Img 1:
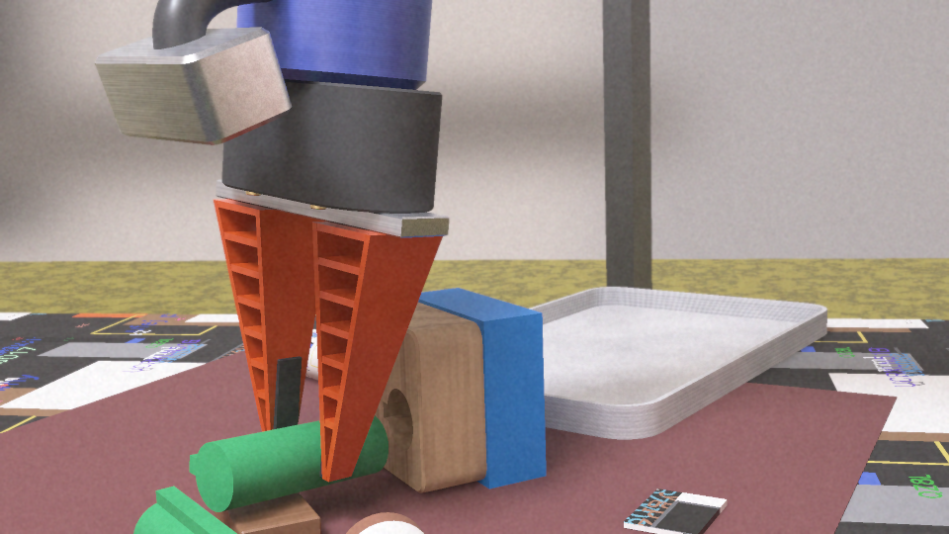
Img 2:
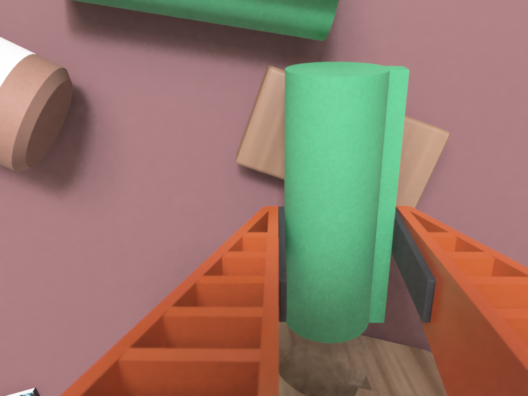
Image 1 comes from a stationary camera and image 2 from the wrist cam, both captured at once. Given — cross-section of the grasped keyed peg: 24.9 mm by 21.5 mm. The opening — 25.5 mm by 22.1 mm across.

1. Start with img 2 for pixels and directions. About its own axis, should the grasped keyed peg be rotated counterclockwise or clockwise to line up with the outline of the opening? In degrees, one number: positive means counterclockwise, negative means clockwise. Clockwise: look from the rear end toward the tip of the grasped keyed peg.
+4
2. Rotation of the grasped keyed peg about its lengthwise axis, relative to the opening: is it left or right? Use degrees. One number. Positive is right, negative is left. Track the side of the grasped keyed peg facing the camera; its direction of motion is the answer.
-4
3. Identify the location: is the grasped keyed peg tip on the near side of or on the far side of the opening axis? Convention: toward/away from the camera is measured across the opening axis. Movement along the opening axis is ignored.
Far side
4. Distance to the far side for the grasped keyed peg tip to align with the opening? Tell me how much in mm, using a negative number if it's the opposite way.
-5.5
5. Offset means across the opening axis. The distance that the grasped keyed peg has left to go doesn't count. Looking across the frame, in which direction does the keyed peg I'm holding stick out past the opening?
To the left.
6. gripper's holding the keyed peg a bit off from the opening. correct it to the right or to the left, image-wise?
to the right
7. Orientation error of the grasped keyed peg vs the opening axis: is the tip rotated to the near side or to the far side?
Far side
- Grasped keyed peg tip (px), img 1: (368, 442)
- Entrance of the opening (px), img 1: (399, 419)
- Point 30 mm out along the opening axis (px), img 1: (319, 434)
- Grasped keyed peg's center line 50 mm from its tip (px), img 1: (246, 469)
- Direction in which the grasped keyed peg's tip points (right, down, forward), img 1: [0.70, -0.05, 0.72]
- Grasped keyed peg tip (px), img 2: (326, 315)
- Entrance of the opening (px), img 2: (315, 370)
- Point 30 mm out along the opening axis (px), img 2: (355, 266)
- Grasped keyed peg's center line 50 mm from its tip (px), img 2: (334, 123)
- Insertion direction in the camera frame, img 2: [-0.28, 0.92, 0.28]
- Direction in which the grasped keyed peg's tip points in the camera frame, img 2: [0.02, 0.92, 0.39]
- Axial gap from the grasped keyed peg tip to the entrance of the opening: 12.5 mm
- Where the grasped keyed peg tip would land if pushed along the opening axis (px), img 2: (310, 355)
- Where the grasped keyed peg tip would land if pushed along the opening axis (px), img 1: (400, 436)
